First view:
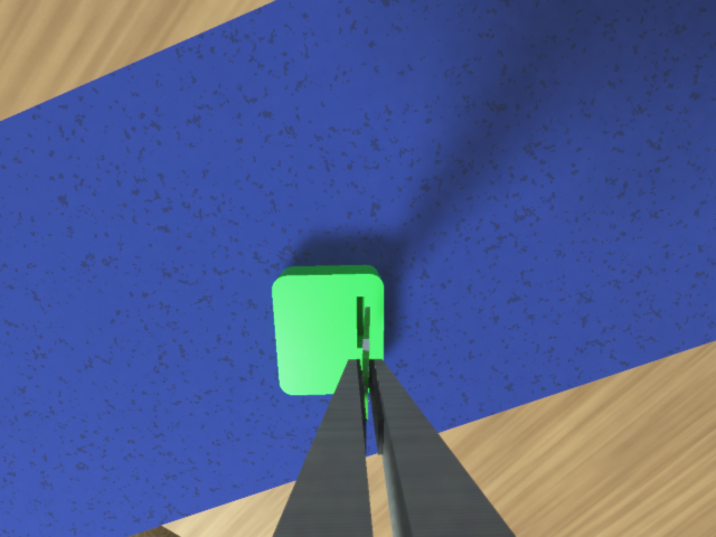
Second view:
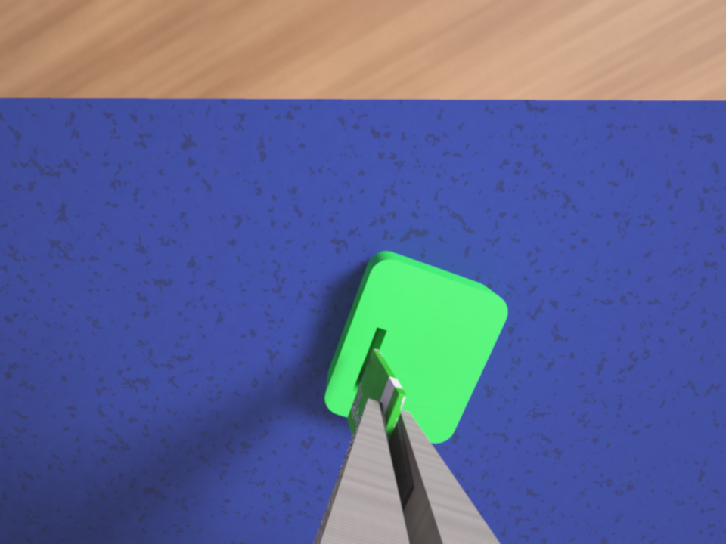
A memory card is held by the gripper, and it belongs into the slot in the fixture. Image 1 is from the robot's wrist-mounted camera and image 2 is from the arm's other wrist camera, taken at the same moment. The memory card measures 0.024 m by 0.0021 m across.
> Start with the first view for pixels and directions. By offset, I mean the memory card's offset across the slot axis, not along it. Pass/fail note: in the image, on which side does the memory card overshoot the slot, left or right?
Right
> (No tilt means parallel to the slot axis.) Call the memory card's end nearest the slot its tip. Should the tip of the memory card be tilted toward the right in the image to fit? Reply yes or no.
no
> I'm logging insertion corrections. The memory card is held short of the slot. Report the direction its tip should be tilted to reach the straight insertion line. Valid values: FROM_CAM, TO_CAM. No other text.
FROM_CAM
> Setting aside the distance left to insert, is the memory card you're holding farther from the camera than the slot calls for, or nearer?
Nearer
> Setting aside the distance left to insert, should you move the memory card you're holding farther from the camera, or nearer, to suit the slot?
Farther
